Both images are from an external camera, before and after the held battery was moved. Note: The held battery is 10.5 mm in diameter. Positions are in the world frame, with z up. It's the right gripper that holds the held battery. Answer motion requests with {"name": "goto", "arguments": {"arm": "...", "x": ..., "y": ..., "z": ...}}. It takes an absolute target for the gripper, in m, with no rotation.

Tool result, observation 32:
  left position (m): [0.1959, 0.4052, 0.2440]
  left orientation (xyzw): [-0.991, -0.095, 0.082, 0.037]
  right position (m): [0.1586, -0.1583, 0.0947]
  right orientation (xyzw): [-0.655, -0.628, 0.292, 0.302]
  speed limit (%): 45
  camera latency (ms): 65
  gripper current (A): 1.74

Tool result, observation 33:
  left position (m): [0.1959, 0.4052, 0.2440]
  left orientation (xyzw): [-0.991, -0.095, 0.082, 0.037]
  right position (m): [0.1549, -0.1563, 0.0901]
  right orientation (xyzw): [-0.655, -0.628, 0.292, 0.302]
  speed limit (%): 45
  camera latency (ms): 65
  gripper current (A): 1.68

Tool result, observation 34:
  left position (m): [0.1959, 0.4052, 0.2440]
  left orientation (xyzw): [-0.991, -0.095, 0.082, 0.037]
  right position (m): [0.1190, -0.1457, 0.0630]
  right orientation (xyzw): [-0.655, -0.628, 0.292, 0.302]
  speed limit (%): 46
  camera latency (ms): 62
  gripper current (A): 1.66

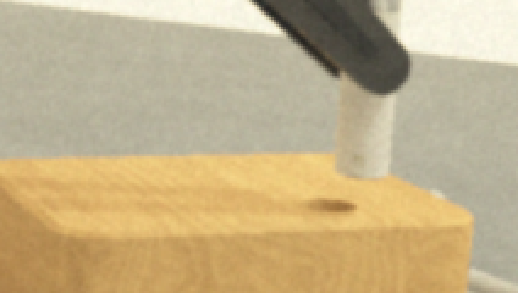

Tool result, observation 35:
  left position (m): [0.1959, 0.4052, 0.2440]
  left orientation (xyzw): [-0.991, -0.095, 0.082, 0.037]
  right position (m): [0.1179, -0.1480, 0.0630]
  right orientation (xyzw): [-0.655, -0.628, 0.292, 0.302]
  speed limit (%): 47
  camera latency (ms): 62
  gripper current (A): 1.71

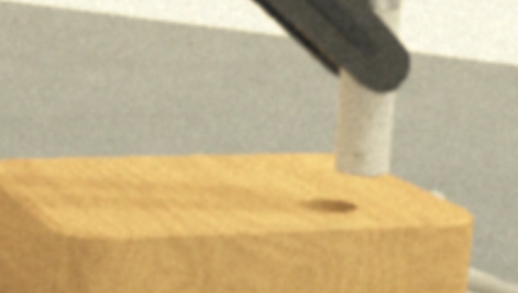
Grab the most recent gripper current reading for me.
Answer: 1.71 A

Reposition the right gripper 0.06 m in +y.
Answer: {"name": "goto", "arguments": {"arm": "right", "x": 0.1179, "y": -0.0880, "z": 0.0630}}
